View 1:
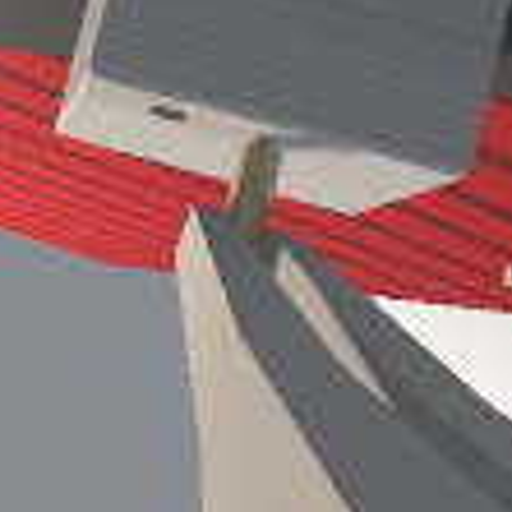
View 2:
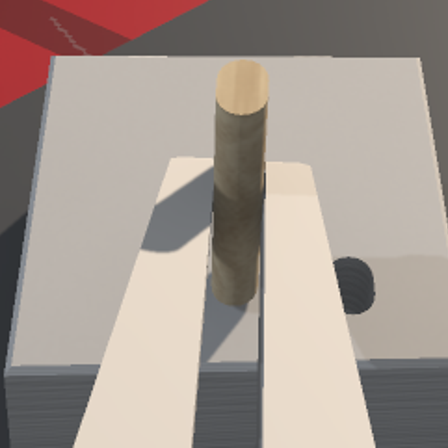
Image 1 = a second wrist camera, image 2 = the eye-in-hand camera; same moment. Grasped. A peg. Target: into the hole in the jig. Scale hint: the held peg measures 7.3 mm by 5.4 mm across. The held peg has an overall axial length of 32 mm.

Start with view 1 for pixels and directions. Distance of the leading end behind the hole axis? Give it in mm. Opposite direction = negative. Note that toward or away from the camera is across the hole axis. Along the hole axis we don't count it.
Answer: +2.6

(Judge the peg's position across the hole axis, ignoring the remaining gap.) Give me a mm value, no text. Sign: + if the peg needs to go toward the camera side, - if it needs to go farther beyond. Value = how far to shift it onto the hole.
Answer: 2.6

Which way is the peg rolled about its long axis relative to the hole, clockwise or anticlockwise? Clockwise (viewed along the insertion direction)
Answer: Clockwise

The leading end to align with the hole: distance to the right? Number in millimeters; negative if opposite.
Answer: -13.2

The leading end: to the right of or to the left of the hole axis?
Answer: Right

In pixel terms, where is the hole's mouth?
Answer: (169, 114)

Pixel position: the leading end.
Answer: (261, 149)

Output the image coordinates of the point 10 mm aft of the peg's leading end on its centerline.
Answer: (245, 220)

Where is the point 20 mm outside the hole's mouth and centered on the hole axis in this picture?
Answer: (132, 256)

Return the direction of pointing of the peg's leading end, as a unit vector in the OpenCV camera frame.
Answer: [0.24, -0.97, 0.10]

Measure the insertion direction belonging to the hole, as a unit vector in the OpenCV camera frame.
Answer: [0.26, -0.96, 0.10]

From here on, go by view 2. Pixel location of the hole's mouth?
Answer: (350, 285)

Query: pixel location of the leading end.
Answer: (235, 277)

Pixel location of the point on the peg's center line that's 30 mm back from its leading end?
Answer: (242, 98)

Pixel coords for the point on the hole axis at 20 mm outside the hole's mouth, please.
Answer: (367, 172)

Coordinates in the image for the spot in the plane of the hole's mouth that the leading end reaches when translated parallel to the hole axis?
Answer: (234, 283)

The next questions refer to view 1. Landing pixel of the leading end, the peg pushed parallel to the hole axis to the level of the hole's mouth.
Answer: (263, 141)

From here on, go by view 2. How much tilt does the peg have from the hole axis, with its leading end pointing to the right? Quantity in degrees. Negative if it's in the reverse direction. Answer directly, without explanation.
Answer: +1
